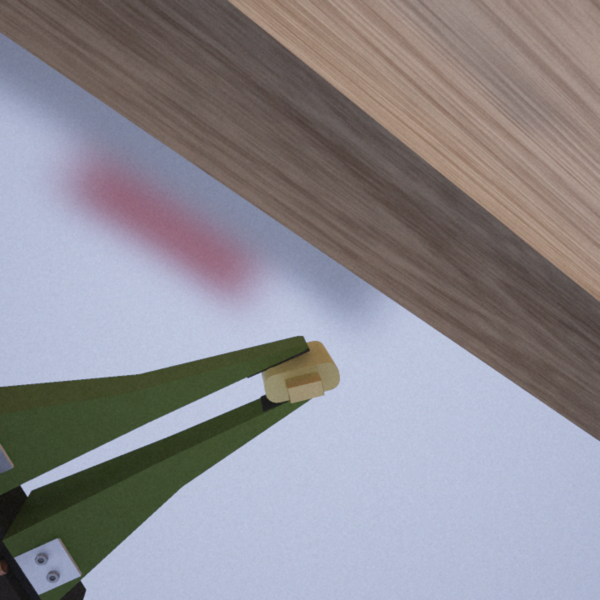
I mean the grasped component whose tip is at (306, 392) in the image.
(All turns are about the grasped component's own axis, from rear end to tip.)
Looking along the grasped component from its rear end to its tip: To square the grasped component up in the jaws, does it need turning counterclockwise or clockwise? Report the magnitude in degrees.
11 degrees clockwise
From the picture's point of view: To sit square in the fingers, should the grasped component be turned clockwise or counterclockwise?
Counterclockwise
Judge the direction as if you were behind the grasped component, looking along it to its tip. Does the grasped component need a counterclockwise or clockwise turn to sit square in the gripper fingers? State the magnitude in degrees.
11 degrees clockwise
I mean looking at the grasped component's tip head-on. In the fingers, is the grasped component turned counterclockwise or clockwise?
Clockwise
